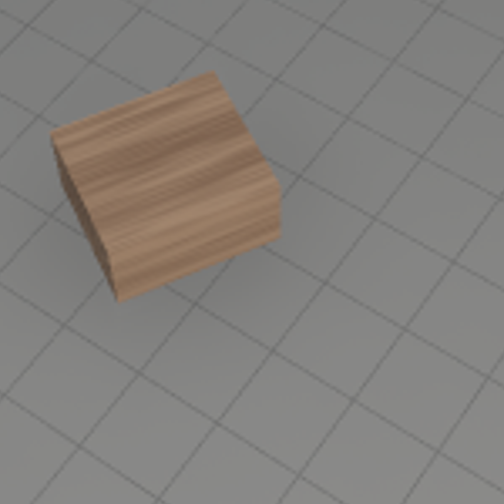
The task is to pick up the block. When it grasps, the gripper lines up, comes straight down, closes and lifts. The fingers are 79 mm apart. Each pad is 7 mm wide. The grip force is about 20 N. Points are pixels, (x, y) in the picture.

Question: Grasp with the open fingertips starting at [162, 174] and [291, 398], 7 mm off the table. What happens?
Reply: A finger hits the block on the way in.
